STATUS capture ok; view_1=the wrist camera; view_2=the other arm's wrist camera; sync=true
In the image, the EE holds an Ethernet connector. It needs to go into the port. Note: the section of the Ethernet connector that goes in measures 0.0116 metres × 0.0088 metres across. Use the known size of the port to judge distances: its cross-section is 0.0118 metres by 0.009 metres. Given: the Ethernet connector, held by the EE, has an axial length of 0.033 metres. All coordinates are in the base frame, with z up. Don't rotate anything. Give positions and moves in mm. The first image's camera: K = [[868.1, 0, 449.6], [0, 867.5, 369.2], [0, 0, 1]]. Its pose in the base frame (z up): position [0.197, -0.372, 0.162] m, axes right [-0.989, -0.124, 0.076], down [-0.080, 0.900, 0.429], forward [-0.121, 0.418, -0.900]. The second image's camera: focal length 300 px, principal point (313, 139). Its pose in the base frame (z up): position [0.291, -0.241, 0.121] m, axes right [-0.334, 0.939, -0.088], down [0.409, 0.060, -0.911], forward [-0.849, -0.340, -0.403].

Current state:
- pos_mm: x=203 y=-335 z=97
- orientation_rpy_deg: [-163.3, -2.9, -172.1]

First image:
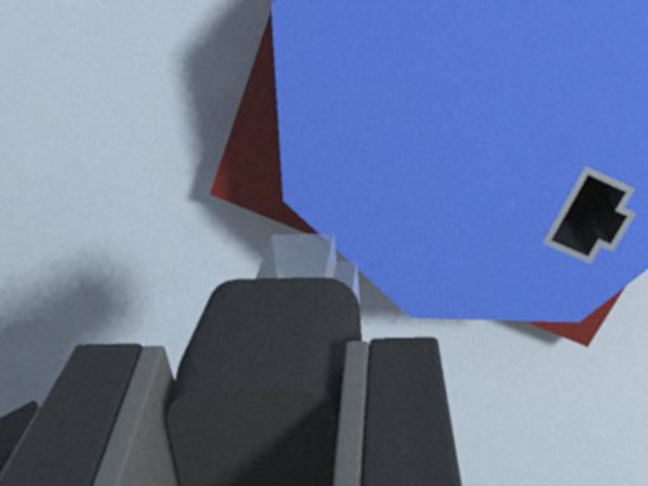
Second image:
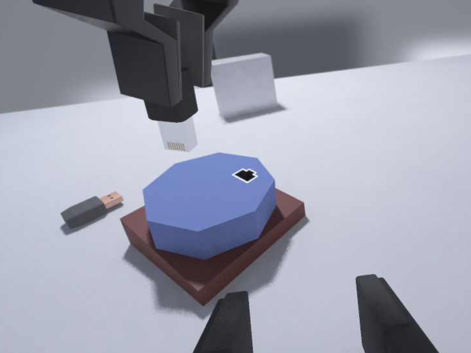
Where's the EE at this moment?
x=203 y=-335 z=97
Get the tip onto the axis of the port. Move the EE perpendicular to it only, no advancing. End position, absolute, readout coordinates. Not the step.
x=164 y=-332 z=98
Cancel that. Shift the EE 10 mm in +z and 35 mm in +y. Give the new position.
x=203 y=-300 z=107
